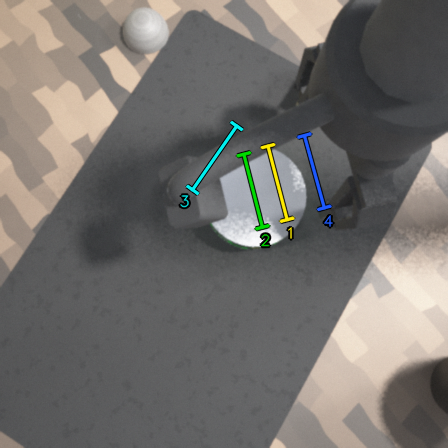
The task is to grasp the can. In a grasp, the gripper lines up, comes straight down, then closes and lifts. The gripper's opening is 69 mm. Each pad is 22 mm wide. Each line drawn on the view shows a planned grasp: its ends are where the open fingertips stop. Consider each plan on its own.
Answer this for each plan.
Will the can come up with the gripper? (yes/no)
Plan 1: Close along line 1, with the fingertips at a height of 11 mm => no
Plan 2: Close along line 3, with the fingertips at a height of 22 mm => no
